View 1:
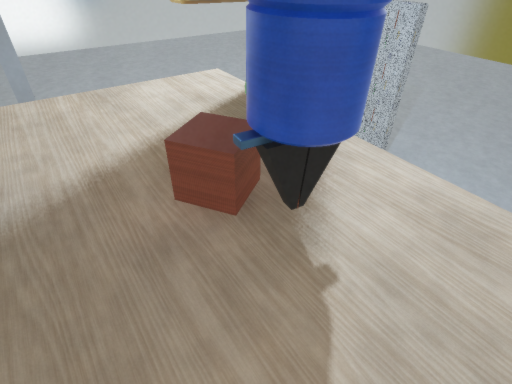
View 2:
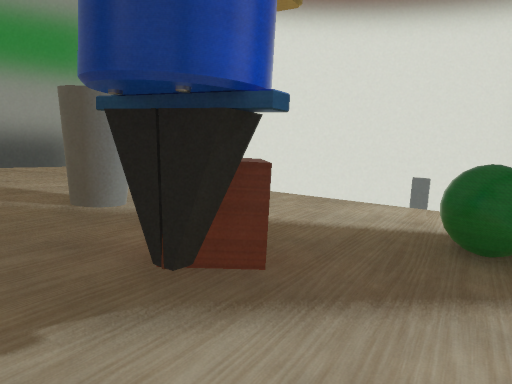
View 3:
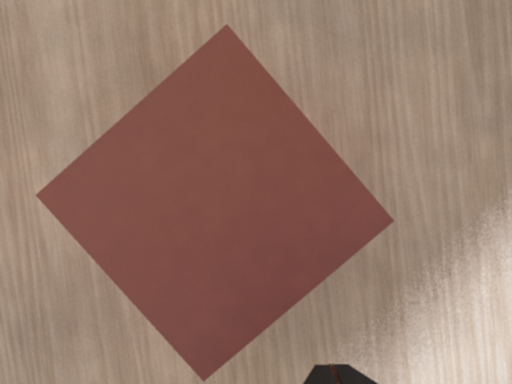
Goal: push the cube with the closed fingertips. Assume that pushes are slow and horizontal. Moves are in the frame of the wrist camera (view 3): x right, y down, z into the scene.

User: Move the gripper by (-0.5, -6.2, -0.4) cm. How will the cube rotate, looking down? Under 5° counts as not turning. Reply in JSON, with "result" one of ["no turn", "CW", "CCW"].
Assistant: {"result": "CCW"}

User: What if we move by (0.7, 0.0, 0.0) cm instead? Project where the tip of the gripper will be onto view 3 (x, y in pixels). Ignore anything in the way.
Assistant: (352, 378)

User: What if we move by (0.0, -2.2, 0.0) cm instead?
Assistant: (331, 310)
